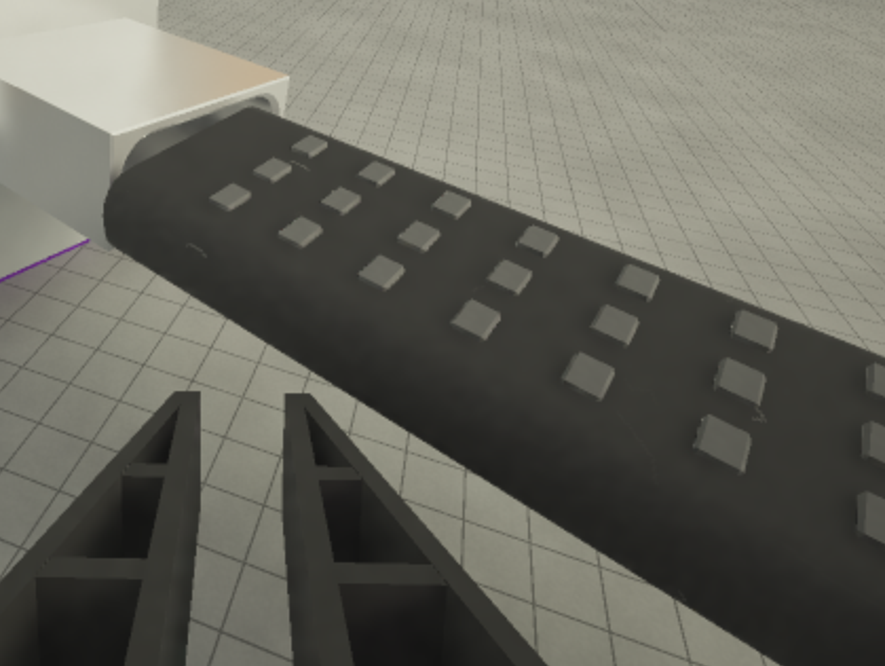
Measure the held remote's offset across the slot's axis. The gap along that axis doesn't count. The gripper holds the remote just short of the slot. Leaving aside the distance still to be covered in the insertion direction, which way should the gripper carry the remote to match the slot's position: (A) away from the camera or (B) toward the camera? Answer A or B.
A

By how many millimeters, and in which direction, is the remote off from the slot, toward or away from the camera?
6 mm toward the camera

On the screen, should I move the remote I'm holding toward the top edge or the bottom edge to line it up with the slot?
top

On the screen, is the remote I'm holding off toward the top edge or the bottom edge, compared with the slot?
bottom

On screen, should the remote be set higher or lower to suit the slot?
higher

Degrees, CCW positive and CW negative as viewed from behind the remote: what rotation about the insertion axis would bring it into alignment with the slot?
-7°

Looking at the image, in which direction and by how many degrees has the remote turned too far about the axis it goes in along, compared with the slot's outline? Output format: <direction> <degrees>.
counterclockwise 7
